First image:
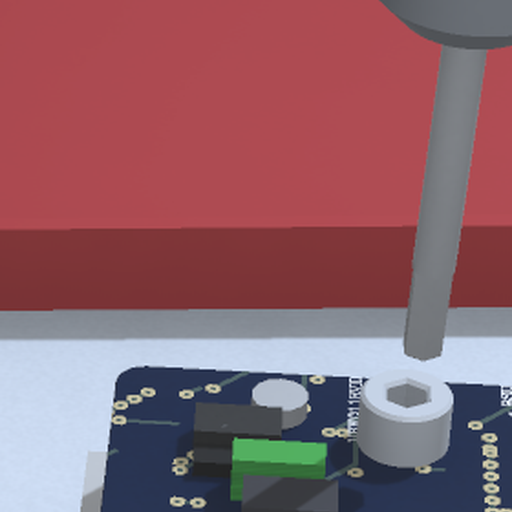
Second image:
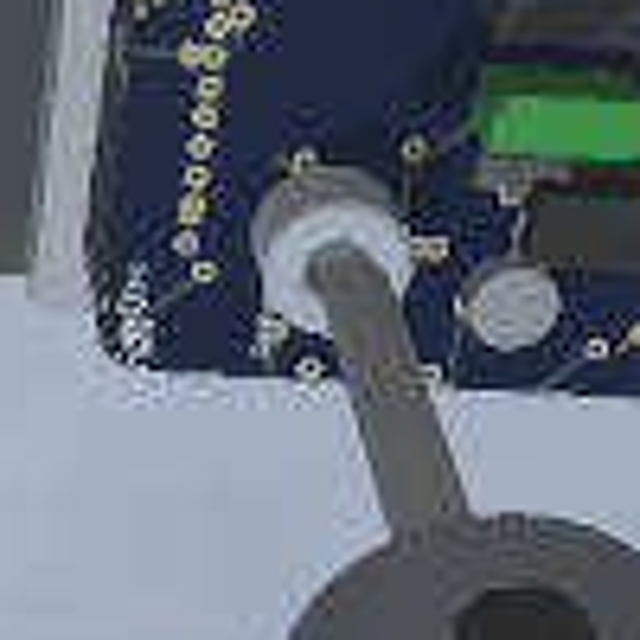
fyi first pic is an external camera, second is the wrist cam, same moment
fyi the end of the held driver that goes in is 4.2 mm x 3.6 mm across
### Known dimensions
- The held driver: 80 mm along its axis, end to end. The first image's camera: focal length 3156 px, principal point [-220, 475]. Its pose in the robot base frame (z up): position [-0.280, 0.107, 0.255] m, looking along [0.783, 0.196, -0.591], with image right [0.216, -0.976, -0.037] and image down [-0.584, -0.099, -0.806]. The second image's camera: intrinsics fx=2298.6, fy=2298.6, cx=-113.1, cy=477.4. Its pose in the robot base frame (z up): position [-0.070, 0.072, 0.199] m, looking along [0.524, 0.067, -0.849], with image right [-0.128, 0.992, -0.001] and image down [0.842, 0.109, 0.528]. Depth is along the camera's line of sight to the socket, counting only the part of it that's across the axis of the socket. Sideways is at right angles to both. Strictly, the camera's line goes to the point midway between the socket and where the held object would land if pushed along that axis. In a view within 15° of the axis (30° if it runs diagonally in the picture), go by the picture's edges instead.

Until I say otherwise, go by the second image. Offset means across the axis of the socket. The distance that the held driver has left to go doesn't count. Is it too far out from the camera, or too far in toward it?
Too far in toward the camera, 2.9 mm.

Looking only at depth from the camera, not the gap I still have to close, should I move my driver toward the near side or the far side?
Toward the far side.

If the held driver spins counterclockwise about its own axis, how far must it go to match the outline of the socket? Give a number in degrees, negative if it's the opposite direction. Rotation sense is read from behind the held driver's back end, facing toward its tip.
-4

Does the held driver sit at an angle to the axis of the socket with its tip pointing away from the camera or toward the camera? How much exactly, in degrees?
1° away
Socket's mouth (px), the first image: [407, 392]
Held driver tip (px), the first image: [421, 351]
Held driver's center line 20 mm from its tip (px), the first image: [445, 180]
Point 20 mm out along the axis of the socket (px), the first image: [423, 225]
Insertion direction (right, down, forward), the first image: [0.04, 0.81, 0.59]
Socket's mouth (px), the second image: [339, 272]
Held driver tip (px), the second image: [353, 283]
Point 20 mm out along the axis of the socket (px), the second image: [399, 435]
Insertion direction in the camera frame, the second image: [0.00, -0.53, 0.85]
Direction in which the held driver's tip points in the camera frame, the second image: [0.03, -0.52, 0.86]
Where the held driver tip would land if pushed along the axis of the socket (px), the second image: [333, 231]
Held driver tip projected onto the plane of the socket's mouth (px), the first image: [416, 409]

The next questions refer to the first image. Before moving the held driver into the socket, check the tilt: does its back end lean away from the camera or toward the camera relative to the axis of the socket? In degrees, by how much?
1° toward
